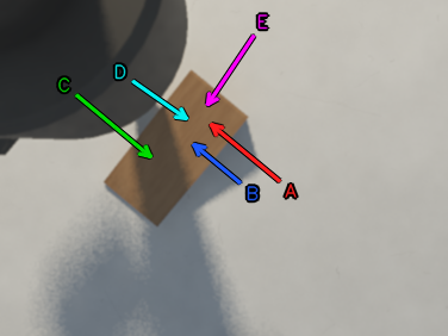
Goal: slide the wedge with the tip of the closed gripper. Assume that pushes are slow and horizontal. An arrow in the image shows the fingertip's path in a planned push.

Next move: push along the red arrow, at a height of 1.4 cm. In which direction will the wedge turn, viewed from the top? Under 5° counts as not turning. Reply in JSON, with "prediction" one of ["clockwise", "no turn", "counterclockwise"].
{"prediction": "counterclockwise"}
